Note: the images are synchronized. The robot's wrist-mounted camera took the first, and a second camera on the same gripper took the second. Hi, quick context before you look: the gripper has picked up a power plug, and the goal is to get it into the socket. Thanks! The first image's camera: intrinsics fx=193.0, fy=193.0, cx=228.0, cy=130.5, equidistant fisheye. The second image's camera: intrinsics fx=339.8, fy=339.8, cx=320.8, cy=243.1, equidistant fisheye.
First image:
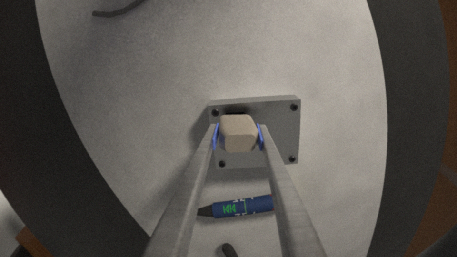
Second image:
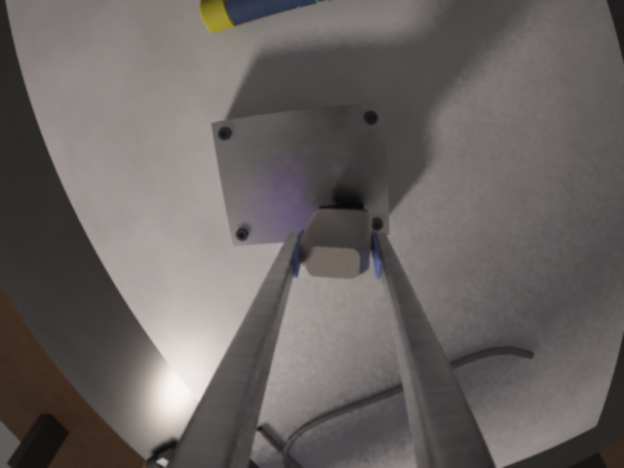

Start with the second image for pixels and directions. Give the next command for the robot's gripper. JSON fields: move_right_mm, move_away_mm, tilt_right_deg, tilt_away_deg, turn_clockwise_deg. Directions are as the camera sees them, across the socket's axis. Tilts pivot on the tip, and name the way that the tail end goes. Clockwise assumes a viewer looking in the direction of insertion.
{"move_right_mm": -0.9, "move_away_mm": -0.1, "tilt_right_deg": 6, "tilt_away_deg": 0, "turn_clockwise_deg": -5}
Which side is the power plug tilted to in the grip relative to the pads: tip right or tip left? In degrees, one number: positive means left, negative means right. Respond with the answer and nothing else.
-6
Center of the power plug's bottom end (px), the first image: [234, 119]
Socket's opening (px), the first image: [235, 117]
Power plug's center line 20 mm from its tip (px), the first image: [236, 129]
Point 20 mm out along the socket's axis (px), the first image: [234, 127]
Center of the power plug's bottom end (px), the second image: [344, 217]
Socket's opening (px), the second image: [342, 214]
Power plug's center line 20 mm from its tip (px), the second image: [339, 236]
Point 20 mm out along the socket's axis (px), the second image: [342, 231]
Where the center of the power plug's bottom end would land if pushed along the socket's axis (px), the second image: [344, 214]
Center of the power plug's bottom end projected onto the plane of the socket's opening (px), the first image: [234, 117]
